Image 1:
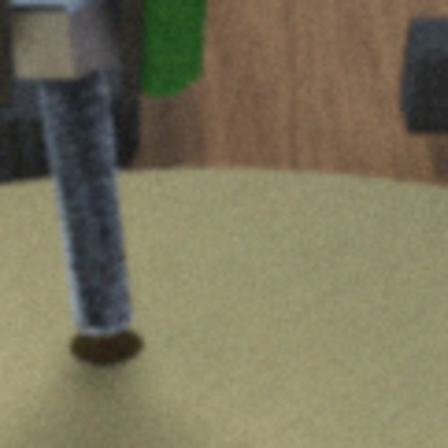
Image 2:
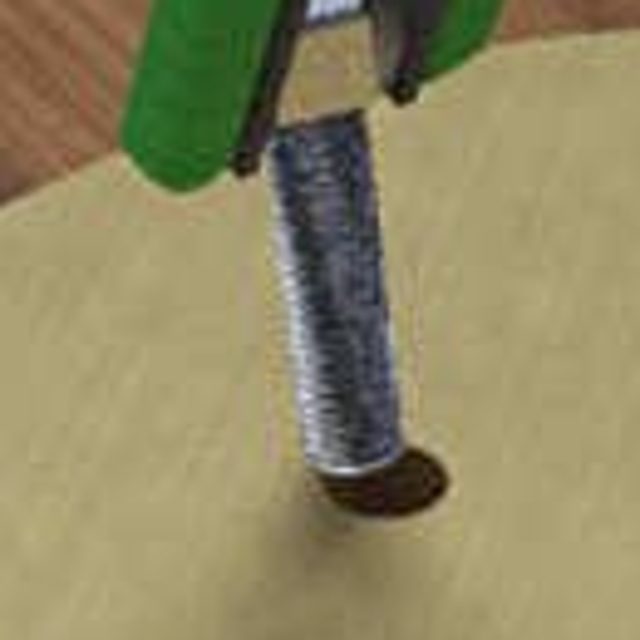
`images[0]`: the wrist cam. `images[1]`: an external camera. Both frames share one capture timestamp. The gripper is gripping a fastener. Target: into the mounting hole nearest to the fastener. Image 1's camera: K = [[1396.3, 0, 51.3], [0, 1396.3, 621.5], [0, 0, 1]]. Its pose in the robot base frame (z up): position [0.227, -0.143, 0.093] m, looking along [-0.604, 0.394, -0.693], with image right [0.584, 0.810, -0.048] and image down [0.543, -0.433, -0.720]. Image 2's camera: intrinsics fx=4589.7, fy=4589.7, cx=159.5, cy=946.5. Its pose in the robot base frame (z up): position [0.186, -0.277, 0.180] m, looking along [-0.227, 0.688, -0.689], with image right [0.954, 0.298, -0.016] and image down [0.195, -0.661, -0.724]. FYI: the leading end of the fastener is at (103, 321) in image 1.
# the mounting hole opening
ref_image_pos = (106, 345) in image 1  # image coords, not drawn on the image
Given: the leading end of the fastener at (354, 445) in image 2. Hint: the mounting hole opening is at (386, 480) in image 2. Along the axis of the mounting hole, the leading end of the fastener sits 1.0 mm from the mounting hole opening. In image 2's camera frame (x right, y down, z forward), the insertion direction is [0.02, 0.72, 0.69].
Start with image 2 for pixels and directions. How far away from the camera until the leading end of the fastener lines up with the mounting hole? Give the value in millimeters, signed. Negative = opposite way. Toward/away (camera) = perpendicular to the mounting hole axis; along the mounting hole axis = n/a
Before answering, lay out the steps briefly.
Image 2: tip at (354, 445), mounting hole at (386, 480)
Image 1: tip at (103, 321), mounting hole at (106, 345)
Let g be the gap along the axis, d the offset away from image 2's camera, and s the offset to the right in image 2
s ≈ -1.9 mm
In image 2 it looks 2.0 mm out along the axis: 0.79 g + 0.61 d = 2.0
In image 1 it looks -0.2 mm across the axis (right is positive): 0.62 d + 0.78 s = -0.2
Solving: g = 0.9 mm, d = 2.1 mm
=> -2.1
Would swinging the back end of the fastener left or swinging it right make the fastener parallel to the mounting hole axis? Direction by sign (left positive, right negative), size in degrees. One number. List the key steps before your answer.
Tip at (354, 445)
20 mm back along its center line: (318, 155)
If it were straight, that would be at (359, 152)
The difference has a component of 40.5 px left
At about 18.34 px/mm, that's 40.5 / 18.34 = 2.2 mm
Its back end leans asin(2.2 / 20) = 6° that way, so its tip points right
=> -6
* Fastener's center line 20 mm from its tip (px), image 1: (77, 121)
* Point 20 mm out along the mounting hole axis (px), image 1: (101, 149)
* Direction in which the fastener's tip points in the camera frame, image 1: [0.14, 0.75, 0.64]
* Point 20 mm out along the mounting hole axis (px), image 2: (393, 188)
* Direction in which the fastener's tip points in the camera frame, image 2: [0.13, 0.71, 0.69]
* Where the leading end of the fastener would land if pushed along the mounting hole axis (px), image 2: (354, 458)
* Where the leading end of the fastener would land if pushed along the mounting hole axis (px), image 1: (103, 330)
